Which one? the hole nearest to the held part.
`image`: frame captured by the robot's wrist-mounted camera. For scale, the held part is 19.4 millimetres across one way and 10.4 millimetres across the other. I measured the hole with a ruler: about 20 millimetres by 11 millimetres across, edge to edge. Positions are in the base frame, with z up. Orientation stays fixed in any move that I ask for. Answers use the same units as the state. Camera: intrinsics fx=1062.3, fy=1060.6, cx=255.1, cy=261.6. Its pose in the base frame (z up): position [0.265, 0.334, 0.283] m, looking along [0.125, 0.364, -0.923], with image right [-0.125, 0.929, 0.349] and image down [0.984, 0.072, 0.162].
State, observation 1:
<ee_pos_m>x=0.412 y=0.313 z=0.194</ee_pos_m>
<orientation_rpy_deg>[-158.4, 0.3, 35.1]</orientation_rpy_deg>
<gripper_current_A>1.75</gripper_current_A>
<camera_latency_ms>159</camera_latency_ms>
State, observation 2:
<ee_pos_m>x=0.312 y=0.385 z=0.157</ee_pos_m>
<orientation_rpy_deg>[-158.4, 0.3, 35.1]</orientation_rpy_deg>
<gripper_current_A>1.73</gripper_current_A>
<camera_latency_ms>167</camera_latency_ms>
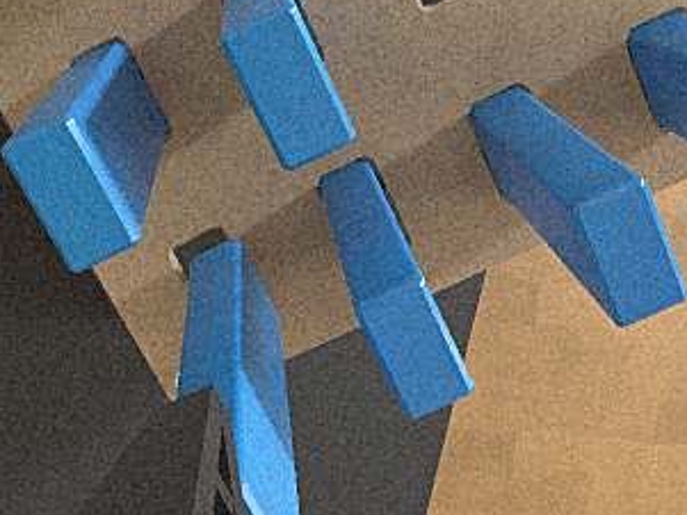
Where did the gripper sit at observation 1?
x=0.412 y=0.313 z=0.194
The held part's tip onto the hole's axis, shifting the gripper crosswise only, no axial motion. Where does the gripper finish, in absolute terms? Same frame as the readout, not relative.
x=0.312 y=0.382 z=0.156
